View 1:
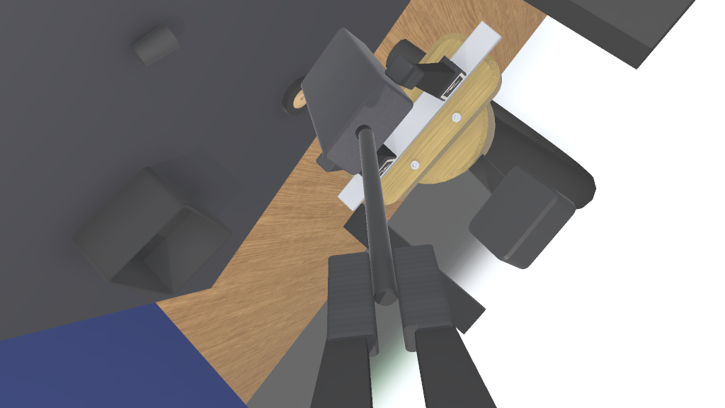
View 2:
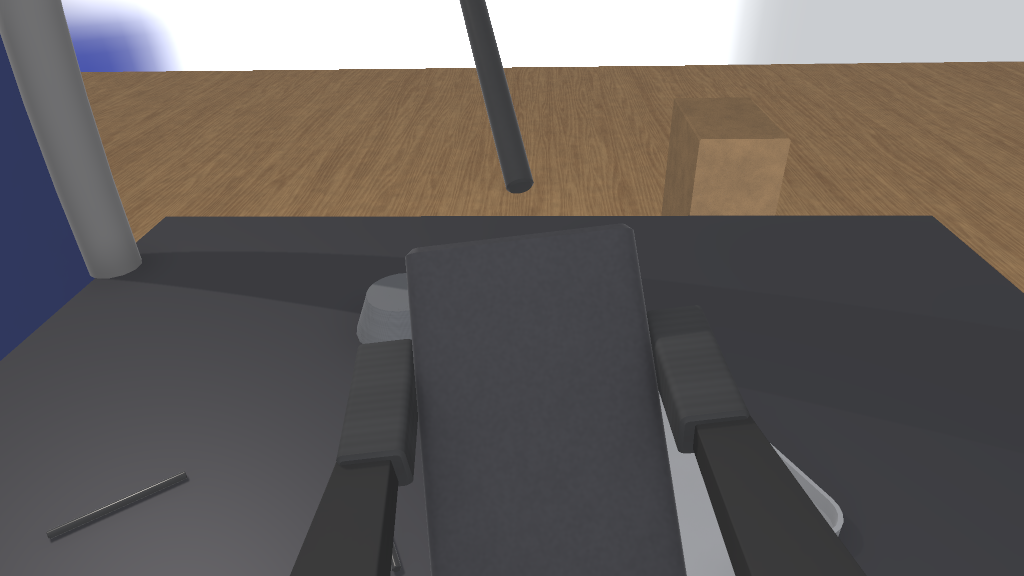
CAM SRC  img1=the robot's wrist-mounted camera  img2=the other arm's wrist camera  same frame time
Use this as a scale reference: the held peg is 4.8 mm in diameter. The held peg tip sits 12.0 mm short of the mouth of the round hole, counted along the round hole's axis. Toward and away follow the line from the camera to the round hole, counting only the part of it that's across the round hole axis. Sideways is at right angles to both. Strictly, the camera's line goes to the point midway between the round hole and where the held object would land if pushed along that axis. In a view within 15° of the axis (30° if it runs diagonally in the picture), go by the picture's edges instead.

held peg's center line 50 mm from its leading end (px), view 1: (377, 232)
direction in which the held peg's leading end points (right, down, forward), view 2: [0.22, 0.92, -0.32]
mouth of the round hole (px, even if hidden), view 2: (511, 250)
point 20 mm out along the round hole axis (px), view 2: (497, 134)
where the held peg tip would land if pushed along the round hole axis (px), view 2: (528, 255)
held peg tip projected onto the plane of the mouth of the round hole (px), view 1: (358, 119)
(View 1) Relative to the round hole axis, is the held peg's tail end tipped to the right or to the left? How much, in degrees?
left, 9.2°
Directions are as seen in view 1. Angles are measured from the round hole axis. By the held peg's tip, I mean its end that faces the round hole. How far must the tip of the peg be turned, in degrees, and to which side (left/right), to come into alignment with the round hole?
9.2 degrees, left
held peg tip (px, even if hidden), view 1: (366, 134)
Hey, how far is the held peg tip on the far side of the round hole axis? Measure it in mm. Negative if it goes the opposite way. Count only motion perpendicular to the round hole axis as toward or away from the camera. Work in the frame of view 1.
-5
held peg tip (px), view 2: (520, 187)
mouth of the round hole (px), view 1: (363, 132)
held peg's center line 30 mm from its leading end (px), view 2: (484, 46)
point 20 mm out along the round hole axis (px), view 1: (377, 160)
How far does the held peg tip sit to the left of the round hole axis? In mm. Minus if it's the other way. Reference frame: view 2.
-3
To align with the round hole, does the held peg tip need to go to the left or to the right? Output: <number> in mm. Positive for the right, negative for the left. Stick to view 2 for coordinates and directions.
-3
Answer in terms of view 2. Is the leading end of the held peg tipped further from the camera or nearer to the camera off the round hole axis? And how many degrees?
nearer, 7.2°
